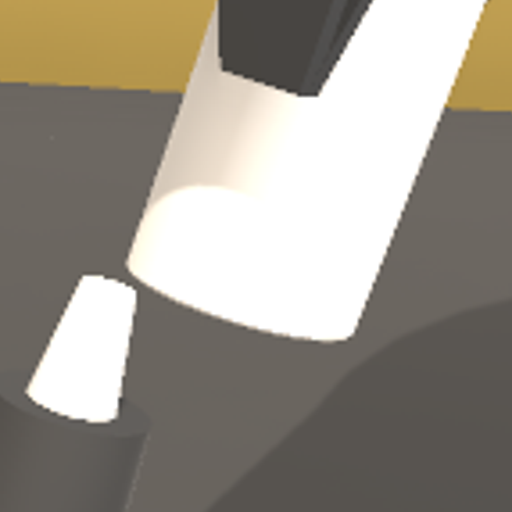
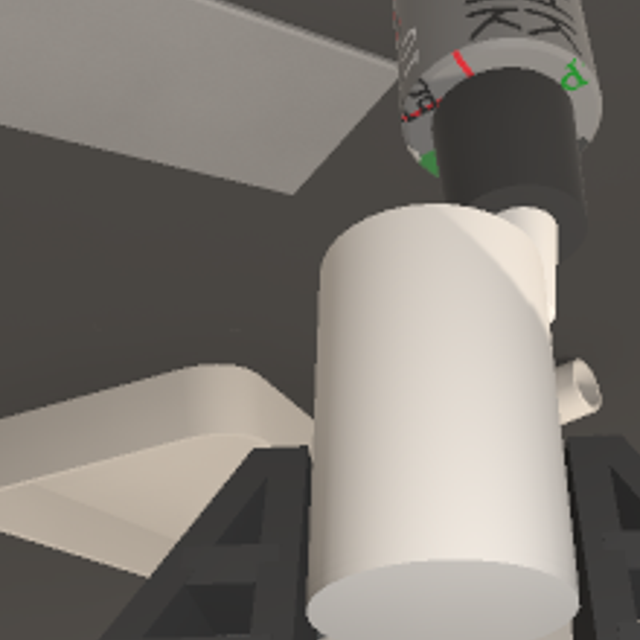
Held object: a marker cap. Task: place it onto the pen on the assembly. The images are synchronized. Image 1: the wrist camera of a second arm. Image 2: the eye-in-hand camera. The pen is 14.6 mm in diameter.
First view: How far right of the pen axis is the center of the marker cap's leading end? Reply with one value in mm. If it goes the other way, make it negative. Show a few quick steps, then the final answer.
Leading end at (238, 299), pen at (109, 286)
Gap along the axis ≈ 0.5 mm
Pushed straight on, it lands at (236, 305)
Its miss has a component of 126.5 px right
Scale that way ≈ 13.0 px/mm
Offset = 126.5 / 13.0 = 9.7 mm
Final answer: 9.7
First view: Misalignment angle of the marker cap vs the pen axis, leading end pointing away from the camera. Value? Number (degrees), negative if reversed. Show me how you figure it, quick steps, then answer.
If it were straight, the marker cap would be seen about 77° from end-on
It's seen about 79° from end-on
Its tail end leans 79 - 77 = 2° away from the camera, so its leading end points toward the camera
Final answer: -2
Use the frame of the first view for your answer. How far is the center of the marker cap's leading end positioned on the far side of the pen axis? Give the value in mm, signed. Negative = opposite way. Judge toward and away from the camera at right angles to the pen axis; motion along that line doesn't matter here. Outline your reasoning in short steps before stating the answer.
The first view: leading end at (238, 299), pen at (109, 286)
The second view: leading end at (432, 277), pen at (530, 316)
Let g be the gap along the axis, d the offset away from the first view's camera, and s the offset to the right in the first view
s ≈ 9.7 mm
In the first view it looks 1.8 mm out along the axis: 0.97 g + 0.24 d - 0.01 s = 1.8
In the second view it looks -7.5 mm across the axis (right is positive): -0.98 d - 0.21 s = -7.5
Solving: g = 0.6 mm, d = 5.6 mm
Final answer: 5.6
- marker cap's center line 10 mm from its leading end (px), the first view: (284, 175)
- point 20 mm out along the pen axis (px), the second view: (560, 523)
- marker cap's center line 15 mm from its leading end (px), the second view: (437, 436)
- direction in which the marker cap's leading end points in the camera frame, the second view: [-0.03, -0.84, 0.54]
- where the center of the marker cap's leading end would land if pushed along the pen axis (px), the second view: (431, 272)
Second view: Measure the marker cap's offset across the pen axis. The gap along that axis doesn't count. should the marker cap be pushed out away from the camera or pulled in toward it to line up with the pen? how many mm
pushed out away from the camera, 7.9 mm
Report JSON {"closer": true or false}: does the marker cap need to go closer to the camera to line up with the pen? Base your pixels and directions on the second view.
{"closer": false}
